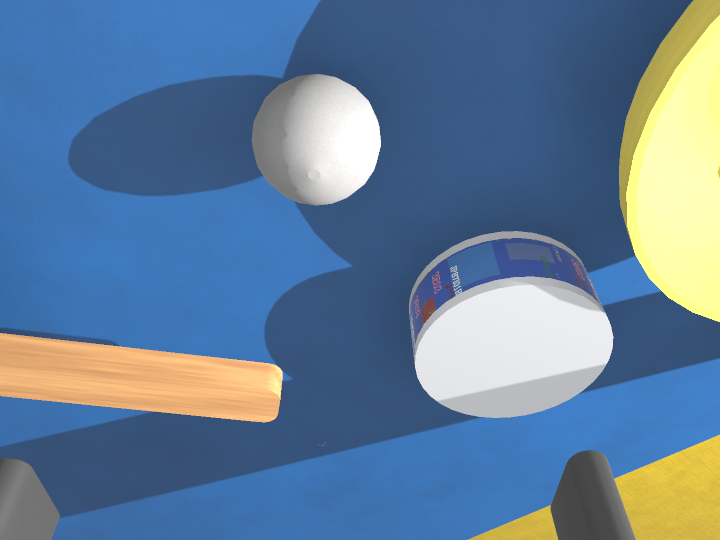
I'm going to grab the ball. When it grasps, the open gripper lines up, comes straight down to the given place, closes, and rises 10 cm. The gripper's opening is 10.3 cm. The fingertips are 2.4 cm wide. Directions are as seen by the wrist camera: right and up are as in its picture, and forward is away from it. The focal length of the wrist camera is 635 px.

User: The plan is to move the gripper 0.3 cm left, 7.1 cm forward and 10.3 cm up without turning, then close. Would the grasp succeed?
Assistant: No.
